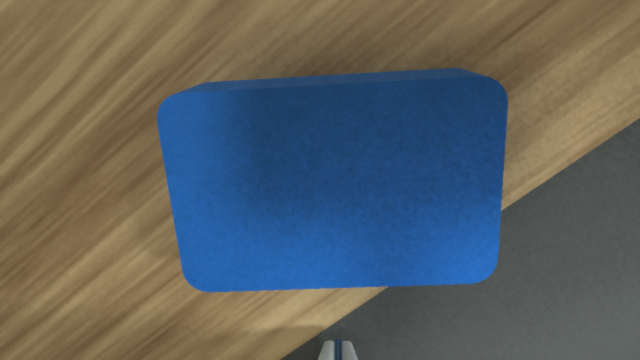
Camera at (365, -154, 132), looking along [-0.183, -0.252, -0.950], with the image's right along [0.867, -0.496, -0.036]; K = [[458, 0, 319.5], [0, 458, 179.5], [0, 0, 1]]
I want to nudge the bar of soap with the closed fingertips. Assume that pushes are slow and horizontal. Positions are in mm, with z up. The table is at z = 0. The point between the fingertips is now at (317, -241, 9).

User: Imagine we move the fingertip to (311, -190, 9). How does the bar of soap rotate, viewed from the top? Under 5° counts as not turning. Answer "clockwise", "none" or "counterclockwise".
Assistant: clockwise
